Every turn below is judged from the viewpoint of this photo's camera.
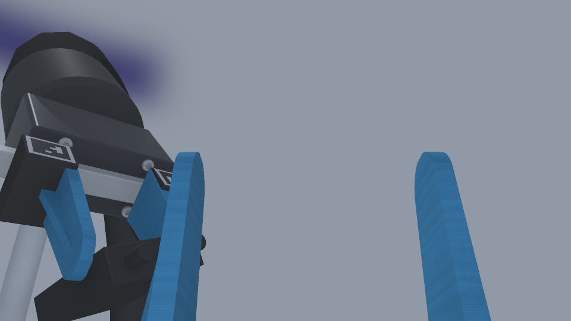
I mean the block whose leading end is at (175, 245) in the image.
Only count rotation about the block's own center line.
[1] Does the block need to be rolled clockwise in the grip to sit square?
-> Yes
